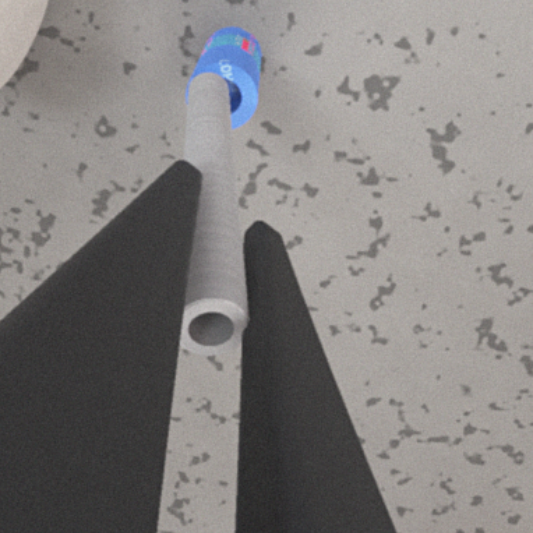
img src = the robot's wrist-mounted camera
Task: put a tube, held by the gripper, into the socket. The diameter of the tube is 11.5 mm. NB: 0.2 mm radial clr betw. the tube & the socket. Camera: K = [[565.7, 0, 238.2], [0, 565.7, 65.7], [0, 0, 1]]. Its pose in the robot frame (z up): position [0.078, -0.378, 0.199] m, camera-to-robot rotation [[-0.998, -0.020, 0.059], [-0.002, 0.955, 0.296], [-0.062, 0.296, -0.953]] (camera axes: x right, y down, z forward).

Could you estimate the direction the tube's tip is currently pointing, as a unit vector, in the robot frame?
[0.12, -0.10, -0.99]
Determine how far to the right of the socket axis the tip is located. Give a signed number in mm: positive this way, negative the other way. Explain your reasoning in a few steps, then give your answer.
Tip at (208, 90), socket at (221, 97)
Gap along the axis ≈ 2.5 mm
Pushed straight in, it lands at (209, 87)
Its miss has a component of 14.3 px to the left
Scale that way ≈ 3.45 px/mm
Offset = 14.3 / 3.45 = 4.1 mm
=> -4.1
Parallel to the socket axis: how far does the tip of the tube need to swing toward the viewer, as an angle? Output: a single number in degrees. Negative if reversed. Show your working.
Tip at (208, 90)
50 mm back along its center line: (209, 195)
If it were straight, that would be at (180, 174)
The difference has a component of 13.2 px away from the viewer
At about 4.37 px/mm, that's 13.2 / 4.37 = 3.0 mm
Its tail end leans asin(3.0 / 50) = 3° that way, so its tip points toward the viewer
=> -3
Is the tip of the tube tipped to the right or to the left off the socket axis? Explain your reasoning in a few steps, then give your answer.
Tip at (208, 90)
50 mm back along its center line: (209, 195)
If it were straight, that would be at (180, 174)
The difference has a component of 34.2 px to the right
At about 4.93 px/mm, that's 34.2 / 4.93 = 6.9 mm
Its tail end leans asin(6.9 / 50) = 8° that way, so its tip points to the left
=> Left
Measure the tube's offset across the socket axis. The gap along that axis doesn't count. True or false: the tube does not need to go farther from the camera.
False
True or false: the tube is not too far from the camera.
True
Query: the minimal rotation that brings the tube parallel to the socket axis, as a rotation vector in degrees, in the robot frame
[6, 7, 0]
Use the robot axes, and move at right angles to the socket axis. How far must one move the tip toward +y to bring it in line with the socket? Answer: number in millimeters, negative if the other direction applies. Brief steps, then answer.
Move to the right ≈ 4.1 mm, along [-0.96, 0.28, 0.00]
Move away from the viewer ≈ 1.7 mm, along [0.28, 0.96, 0.00]
y: 4.1 × 0.28 + 1.7 × 0.96 = 2.8 mm
=> 2.8
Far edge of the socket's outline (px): (216, 115)
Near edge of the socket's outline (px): (227, 78)
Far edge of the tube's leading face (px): (203, 108)
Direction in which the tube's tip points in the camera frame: [-0.05, -0.39, 0.92]
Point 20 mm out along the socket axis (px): (214, 124)
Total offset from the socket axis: 4.5 mm
